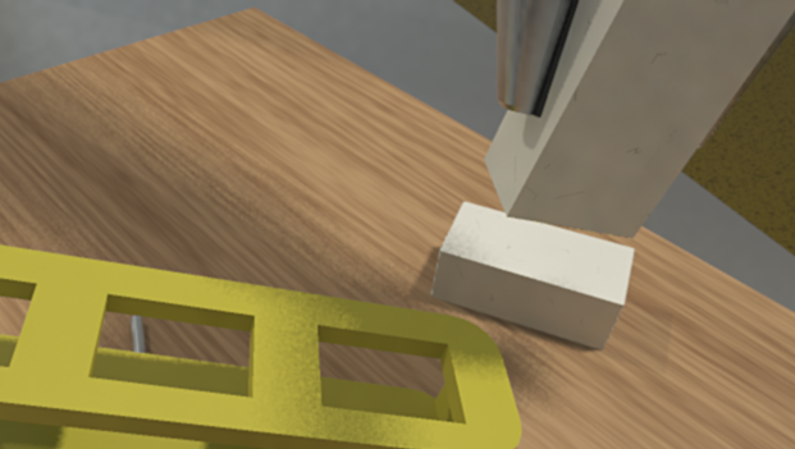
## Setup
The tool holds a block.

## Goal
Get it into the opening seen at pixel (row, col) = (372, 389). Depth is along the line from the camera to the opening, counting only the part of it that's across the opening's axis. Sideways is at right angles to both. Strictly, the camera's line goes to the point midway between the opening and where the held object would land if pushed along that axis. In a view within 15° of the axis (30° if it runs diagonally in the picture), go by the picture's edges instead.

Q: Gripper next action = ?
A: Shift the block 14.2 mm left and 34.8 mm toward the camera. Then slide it straight in.
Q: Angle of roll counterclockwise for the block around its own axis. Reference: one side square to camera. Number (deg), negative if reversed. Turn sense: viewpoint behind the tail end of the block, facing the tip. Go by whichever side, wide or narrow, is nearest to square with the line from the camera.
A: 33
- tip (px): (555, 199)
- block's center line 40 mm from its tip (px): (653, 33)
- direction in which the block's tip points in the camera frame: [-0.25, 0.69, 0.67]
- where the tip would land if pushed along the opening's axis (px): (485, 319)
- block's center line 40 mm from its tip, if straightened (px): (653, 33)
